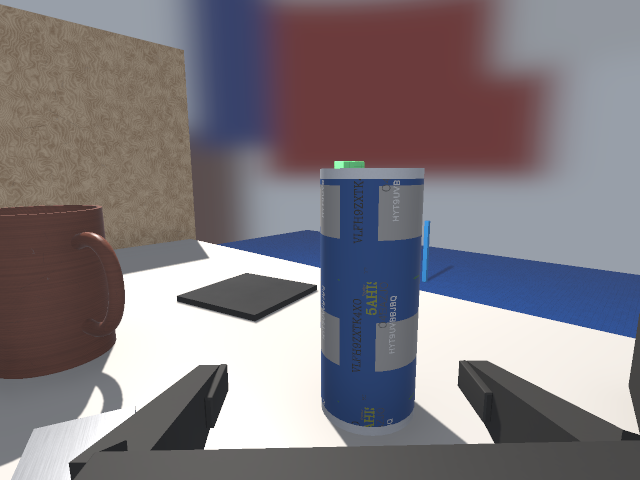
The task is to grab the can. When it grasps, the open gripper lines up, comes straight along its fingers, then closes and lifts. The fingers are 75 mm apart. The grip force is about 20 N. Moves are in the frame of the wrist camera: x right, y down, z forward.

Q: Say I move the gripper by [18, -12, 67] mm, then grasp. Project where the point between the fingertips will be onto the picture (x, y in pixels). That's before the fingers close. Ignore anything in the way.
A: [371, 302]

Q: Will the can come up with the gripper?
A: No
